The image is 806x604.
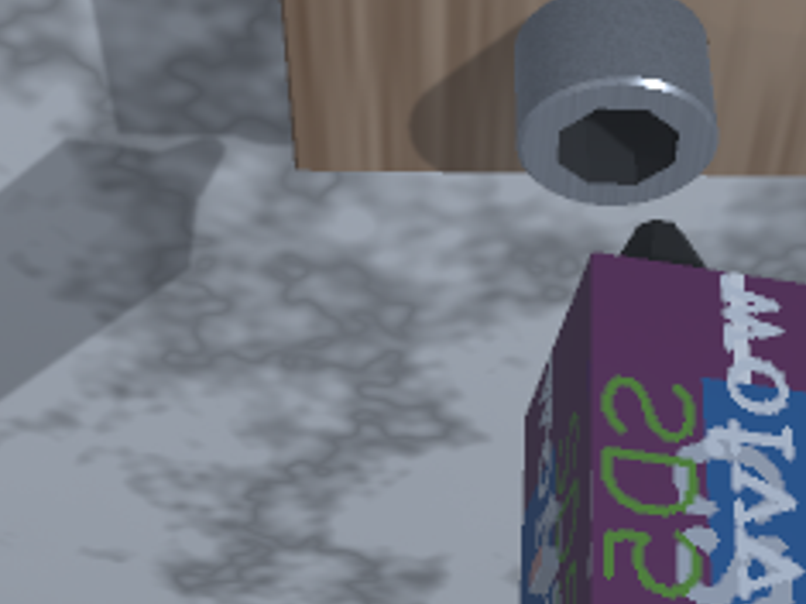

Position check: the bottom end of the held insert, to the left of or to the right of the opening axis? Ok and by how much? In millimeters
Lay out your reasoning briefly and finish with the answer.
Tip at [657, 233], opening at [617, 147]
Gap along the axis ≈ 10.5 mm
Pushed straight in, it lands at [647, 121]
Its miss has a component of 32.3 px right
Scale that way ≈ 13.17 px/mm
Offset = 32.3 / 13.17 = 2.5 mm
Answer: Right, 2.5 mm
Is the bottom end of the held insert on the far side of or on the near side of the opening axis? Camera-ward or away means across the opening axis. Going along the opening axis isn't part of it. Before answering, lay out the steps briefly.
Tip at [657, 233], opening at [617, 147]
Gap along the axis ≈ 10.5 mm
Pushed straight in, it lands at [647, 121]
Its miss has a component of 24.3 px to the near side
Scale that way ≈ 8.33 px/mm
Offset = 24.3 / 8.33 = 2.9 mm
Answer: Near side
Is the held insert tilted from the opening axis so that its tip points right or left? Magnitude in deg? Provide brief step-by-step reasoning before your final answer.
Tip at [657, 233]
20 mm back along its center line: [665, 489]
If it were straight, that would be at [680, 490]
The difference has a component of 14.9 px left
At about 15.81 px/mm, that's 14.9 / 15.81 = 0.9 mm
Its rear end leans asin(0.9 / 20) = 3° that way, so its tip points right
Answer: Right, 3°
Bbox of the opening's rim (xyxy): [557, 108, 678, 184]
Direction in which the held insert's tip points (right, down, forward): [0.05, -0.72, 0.69]
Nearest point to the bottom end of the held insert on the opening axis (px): [625, 260]
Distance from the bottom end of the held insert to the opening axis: 3.8 mm
